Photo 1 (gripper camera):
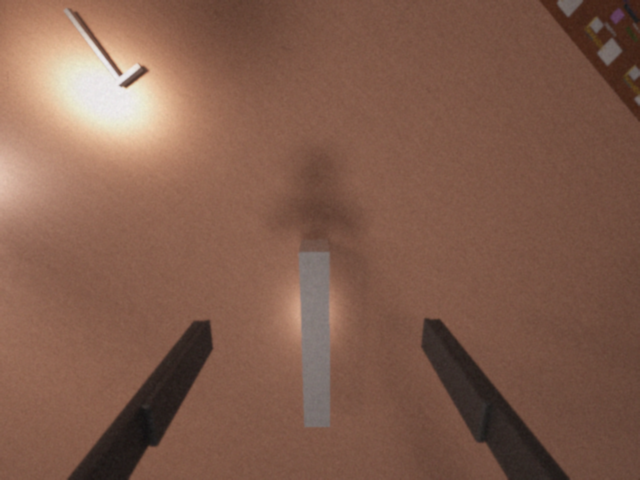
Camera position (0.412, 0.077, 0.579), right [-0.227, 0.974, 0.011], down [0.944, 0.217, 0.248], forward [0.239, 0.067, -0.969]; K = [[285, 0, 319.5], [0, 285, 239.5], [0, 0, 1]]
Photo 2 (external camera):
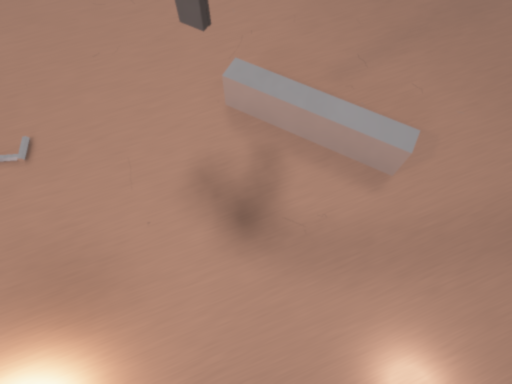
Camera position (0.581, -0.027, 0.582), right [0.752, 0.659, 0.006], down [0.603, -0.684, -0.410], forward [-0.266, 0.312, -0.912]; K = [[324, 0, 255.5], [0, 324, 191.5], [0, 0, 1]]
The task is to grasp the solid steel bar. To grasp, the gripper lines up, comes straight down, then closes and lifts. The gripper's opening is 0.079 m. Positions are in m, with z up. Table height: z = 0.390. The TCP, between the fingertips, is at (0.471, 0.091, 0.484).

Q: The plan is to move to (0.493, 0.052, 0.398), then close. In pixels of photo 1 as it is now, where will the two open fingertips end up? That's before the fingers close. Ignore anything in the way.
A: (195, 279) and (312, 278)

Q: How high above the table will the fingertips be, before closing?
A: 0.008 m

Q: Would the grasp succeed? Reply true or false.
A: false
